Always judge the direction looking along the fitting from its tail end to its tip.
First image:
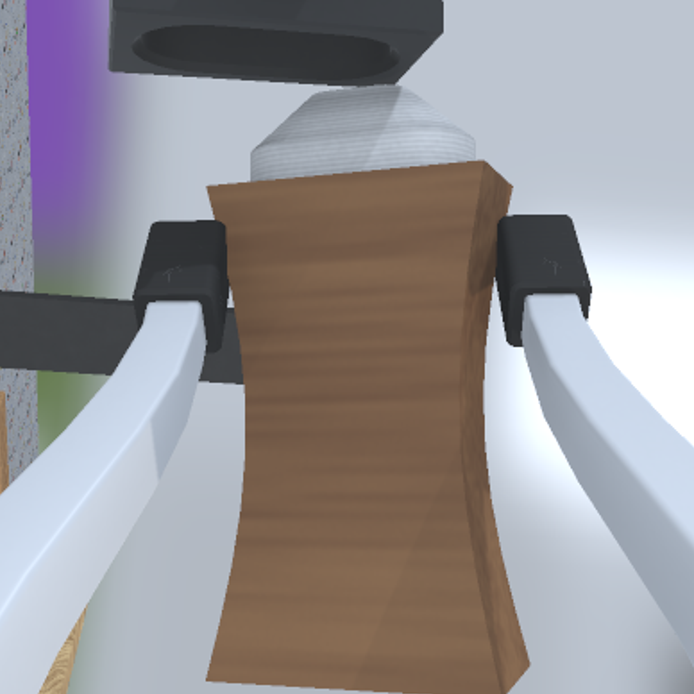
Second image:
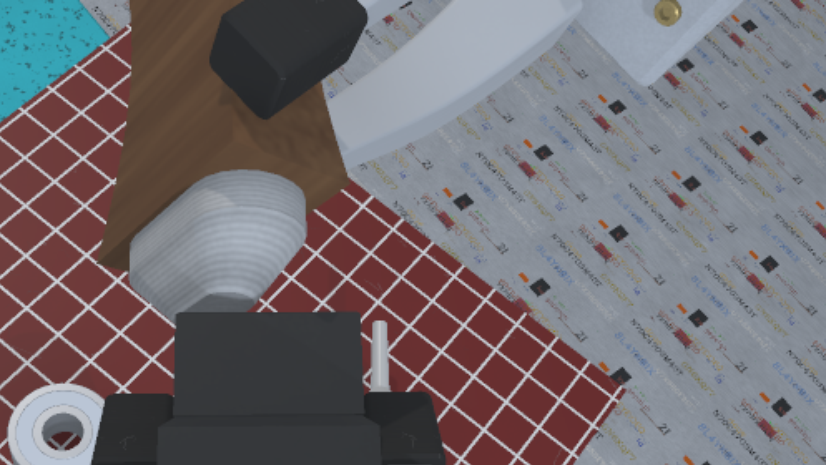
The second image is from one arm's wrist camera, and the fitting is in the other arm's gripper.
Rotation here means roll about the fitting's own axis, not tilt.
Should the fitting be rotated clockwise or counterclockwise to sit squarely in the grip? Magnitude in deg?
Clockwise, 19 degrees

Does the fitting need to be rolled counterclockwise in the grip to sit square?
No
